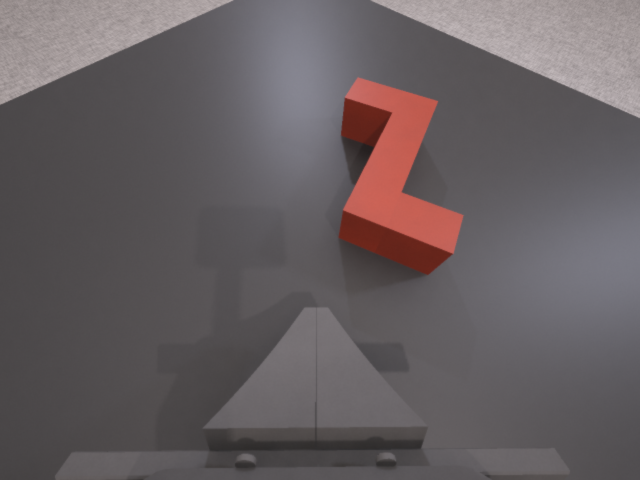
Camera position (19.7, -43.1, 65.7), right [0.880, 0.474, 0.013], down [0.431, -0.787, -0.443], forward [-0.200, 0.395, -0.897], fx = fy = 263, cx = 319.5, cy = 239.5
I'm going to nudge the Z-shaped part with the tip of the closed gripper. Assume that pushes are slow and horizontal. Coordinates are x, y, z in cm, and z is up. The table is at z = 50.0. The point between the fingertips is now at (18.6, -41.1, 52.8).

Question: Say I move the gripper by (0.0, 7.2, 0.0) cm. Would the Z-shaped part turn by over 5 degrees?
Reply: No.
